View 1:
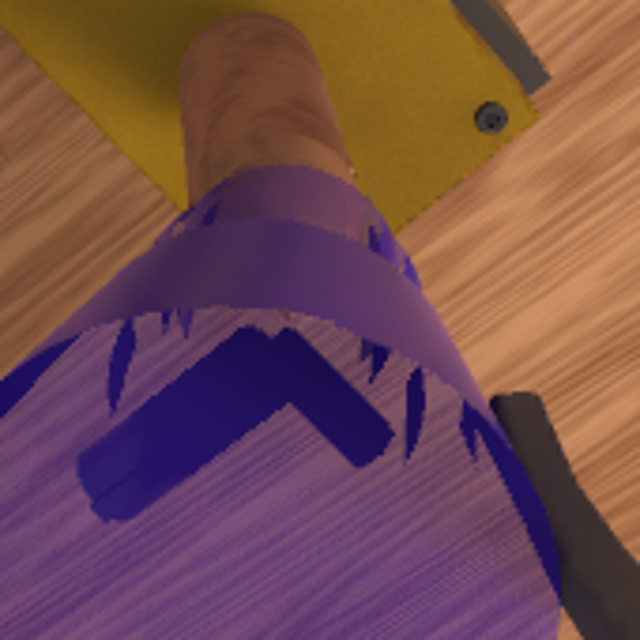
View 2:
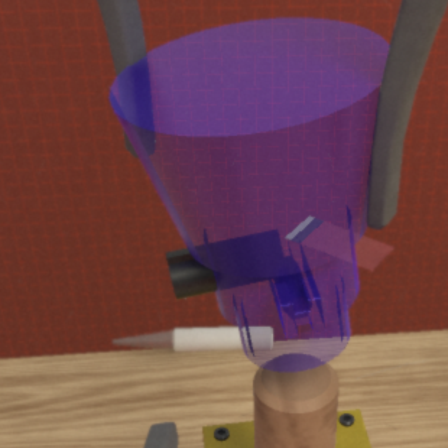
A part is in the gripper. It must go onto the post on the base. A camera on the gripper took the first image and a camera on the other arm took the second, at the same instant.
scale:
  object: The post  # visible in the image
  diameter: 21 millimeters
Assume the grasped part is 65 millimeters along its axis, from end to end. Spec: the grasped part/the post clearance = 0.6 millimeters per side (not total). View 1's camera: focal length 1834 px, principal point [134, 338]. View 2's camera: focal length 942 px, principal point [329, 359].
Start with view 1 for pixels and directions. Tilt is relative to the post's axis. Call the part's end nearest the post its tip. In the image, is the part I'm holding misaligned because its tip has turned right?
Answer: Yes

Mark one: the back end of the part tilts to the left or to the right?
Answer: left

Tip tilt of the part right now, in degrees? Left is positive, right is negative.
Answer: -9°
